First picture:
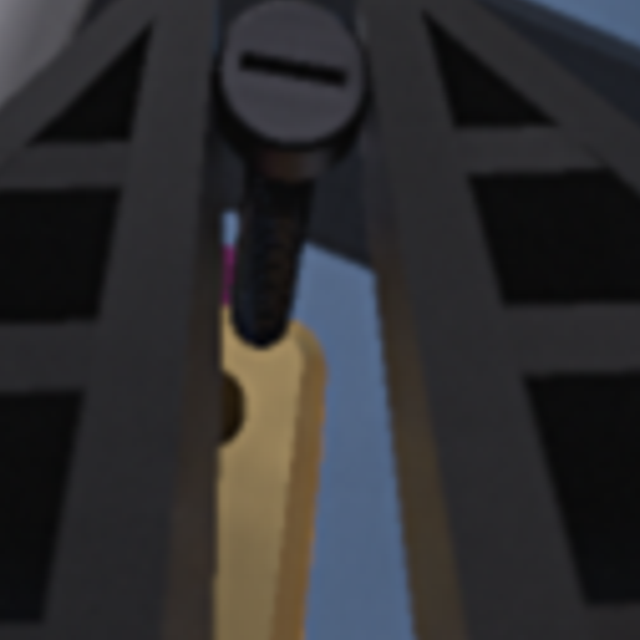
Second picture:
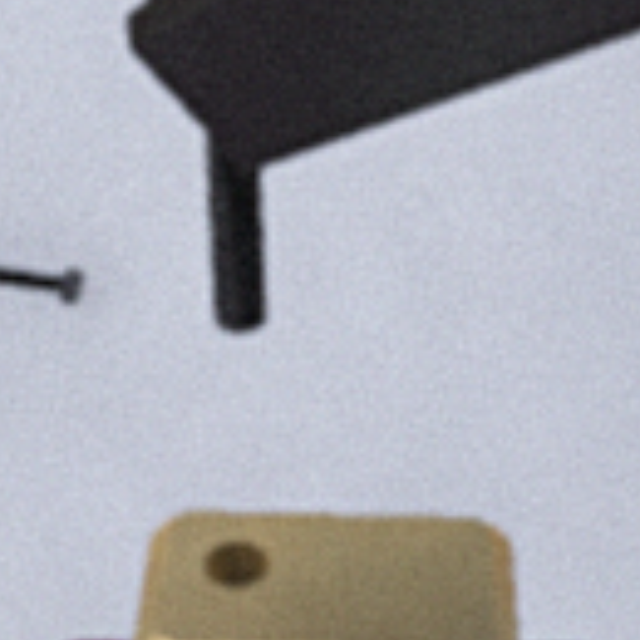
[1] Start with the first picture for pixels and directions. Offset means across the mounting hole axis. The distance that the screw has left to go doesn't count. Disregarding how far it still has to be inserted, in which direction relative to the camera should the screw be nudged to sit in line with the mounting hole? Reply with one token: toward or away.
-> away

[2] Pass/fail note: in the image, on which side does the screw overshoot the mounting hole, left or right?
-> Right

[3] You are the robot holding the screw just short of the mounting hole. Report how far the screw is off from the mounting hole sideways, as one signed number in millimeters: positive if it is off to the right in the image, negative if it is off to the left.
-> +3 mm

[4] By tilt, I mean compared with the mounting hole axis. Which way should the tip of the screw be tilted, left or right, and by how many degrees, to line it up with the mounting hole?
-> Right, 3.5 degrees

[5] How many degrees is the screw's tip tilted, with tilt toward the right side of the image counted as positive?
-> -3.5°

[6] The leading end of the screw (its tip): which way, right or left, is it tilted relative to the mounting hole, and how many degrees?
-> Left, 3.5°
